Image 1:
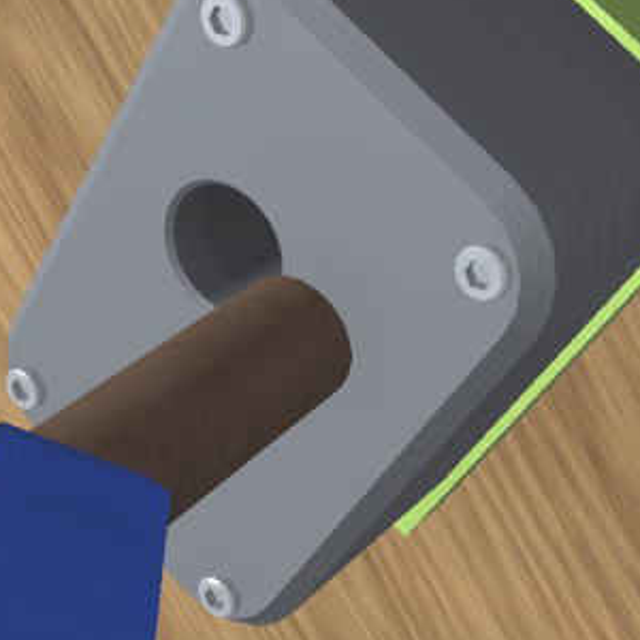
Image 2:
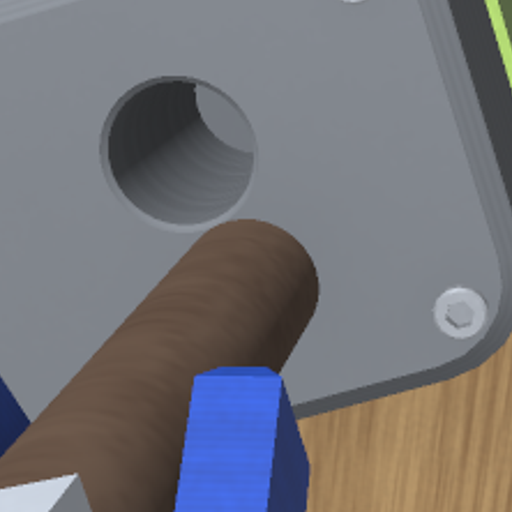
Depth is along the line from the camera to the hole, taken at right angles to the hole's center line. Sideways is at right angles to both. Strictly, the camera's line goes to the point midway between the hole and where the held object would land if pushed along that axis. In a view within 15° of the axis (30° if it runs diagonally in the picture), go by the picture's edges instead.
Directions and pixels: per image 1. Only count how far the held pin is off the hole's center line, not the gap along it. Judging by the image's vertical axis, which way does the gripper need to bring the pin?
Up

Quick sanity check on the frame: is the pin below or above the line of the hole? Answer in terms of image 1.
Below

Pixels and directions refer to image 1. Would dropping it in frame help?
No

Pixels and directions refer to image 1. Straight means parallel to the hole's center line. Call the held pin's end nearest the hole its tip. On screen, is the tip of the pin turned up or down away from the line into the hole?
up

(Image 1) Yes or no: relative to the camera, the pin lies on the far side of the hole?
No

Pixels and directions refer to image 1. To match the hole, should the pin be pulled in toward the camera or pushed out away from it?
Pushed out
